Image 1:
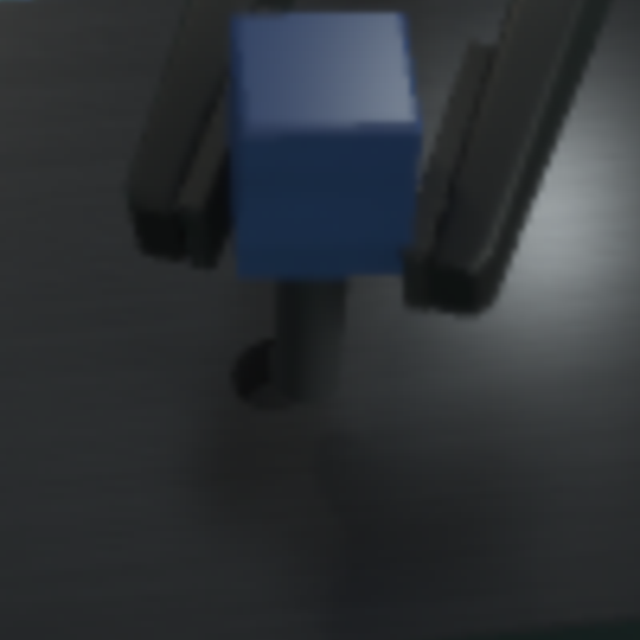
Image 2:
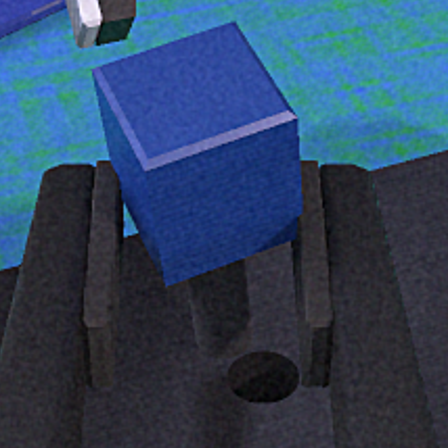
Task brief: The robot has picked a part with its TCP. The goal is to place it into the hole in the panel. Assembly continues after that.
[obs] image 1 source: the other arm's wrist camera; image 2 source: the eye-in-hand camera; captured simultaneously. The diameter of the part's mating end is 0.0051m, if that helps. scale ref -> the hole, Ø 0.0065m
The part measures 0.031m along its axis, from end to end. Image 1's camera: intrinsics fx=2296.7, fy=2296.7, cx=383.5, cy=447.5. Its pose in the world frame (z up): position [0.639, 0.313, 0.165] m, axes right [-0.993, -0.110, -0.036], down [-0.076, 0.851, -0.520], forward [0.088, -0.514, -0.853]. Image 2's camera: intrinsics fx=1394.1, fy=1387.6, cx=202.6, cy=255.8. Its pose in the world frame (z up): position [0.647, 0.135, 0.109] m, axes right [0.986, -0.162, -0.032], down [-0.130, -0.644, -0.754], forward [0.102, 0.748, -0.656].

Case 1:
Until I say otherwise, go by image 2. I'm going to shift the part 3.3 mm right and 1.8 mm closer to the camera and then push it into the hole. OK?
No. Tilt the part's tail end 3° right and 9° farther from the camera, pivoting on its tip. Then make that move, and slide it straight in.
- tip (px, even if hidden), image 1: (306, 382)
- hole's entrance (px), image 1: (273, 374)
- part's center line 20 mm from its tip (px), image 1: (317, 187)
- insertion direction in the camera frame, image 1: [0.04, 0.52, 0.85]
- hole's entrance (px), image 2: (263, 376)
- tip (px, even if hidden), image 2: (224, 338)
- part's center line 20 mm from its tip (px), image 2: (204, 187)
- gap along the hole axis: 3.1 mm
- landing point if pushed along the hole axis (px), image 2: (225, 362)
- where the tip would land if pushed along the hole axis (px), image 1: (308, 404)
